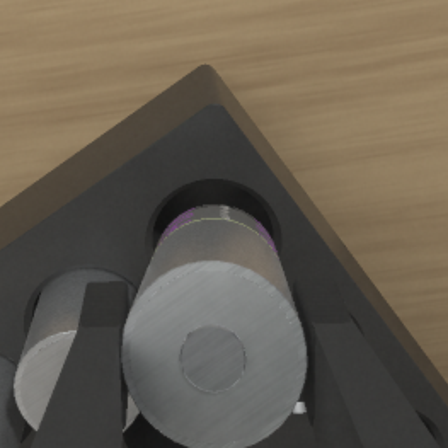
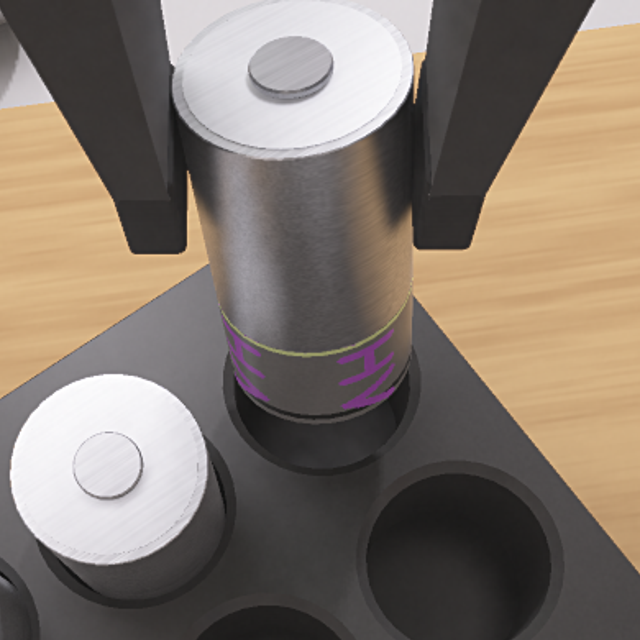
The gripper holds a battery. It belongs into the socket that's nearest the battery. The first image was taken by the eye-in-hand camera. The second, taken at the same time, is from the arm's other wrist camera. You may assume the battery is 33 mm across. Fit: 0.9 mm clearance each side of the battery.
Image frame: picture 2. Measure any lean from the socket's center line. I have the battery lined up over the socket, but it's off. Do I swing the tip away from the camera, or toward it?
Away from the camera.
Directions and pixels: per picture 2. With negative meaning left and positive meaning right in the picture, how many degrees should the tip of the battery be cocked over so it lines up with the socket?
-5°
